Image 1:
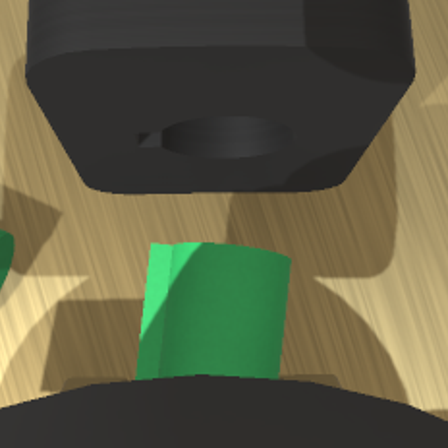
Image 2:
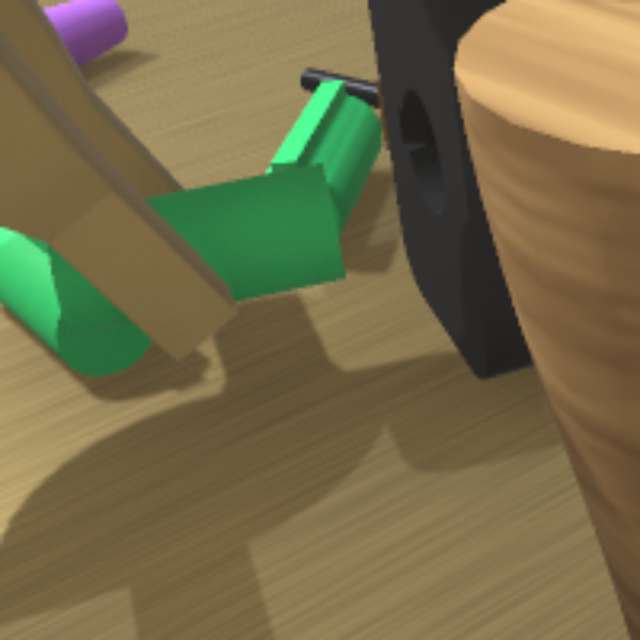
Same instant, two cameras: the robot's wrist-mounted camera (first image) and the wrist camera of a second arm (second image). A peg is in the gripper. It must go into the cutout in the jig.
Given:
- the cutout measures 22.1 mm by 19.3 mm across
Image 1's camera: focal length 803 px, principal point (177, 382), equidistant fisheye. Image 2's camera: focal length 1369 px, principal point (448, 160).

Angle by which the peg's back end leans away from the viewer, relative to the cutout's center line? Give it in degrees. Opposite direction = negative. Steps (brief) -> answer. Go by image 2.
If it were straight, the peg would be seen about 82° from end-on
It's seen about 89° from end-on
Its back end leans 89 - 82 = 7° away from the viewer, so its leading end points toward the viewer
Final answer: 7

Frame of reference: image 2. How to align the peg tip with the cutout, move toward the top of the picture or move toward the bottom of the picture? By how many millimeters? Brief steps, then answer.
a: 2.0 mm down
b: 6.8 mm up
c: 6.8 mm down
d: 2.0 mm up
Leading end at (333, 220), cutout at (423, 151)
Gap along the axis ≈ 15.0 mm
Pushed straight in, it lands at (430, 197)
Its miss has a component of 45.9 px toward the bottom of the picture
Scale that way ≈ 6.74 px/mm
Offset = 45.9 / 6.74 = 6.8 mm
Final answer: b

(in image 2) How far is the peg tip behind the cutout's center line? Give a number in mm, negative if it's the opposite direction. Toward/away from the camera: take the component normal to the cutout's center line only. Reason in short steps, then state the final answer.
Image 2: leading end at (333, 220), cutout at (423, 151)
Image 1: leading end at (231, 254), cutout at (226, 138)
Let g be the gap along the axis, d the offset away from image 2's camera, and s the offset downward in image 2
s ≈ 6.8 mm
In image 2 it looks 15.1 mm out along the axis: 0.98 g + 0.22 d = 15.1
In image 1 it looks 0.3 mm across the axis (right is positive): -0.92 d + 0.38 s = 0.3
Solving: g = 14.9 mm, d = 2.5 mm
Final answer: 2.5
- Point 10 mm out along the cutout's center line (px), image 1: (228, 209)
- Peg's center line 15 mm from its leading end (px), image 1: (219, 358)
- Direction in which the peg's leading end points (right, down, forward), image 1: [0.11, -0.99, -0.01]
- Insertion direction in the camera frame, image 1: [-0.01, -1.00, 0.01]
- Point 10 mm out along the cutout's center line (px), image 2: (358, 167)
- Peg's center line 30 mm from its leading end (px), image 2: (128, 262)
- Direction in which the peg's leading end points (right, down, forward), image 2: [0.97, -0.20, 0.12]
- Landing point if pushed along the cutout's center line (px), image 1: (229, 153)

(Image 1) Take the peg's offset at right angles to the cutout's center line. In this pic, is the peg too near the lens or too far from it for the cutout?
Too far

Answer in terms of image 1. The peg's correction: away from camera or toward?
Toward the camera.

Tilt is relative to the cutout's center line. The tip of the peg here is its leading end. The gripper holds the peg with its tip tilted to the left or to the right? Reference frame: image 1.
The tip is tilted to the right.

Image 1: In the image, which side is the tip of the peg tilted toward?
Right
